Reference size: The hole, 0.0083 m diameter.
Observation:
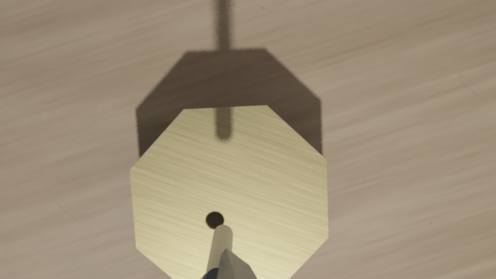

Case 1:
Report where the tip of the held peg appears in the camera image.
(223, 234)
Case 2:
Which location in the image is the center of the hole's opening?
(214, 220)
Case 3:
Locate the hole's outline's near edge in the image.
(215, 211)
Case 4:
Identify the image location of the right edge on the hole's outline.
(223, 221)
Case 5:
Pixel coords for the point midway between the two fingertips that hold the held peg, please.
(225, 270)
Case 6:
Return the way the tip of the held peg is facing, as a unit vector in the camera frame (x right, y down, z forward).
[-0.02, -0.07, 1.00]
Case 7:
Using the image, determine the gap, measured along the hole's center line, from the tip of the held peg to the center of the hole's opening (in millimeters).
34.3
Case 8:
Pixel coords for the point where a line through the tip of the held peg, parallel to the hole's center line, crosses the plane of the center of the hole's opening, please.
(225, 209)
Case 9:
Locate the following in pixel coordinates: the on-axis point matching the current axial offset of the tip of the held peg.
(211, 246)
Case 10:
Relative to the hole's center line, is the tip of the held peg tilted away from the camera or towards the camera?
away
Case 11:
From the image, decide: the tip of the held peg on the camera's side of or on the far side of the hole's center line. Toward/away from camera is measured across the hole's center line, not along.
camera's side
